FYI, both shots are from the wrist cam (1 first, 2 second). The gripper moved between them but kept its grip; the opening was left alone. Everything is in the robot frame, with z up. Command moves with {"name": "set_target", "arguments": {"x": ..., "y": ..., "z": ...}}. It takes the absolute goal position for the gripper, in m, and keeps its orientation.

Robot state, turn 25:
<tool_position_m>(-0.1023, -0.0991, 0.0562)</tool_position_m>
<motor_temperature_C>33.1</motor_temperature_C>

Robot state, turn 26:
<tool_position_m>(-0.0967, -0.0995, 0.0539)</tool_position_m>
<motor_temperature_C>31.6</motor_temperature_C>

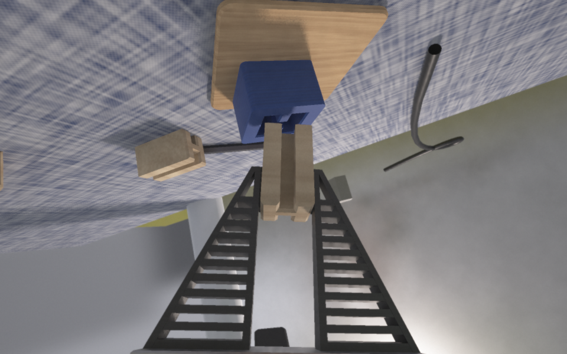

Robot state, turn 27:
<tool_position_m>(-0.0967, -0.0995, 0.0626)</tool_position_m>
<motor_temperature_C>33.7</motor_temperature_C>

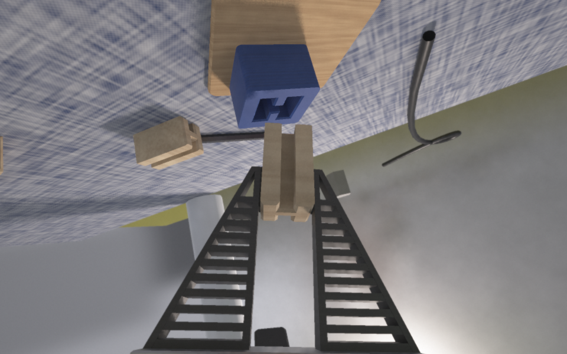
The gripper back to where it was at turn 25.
{"name": "set_target", "arguments": {"x": -0.1023, "y": -0.0991, "z": 0.0562}}
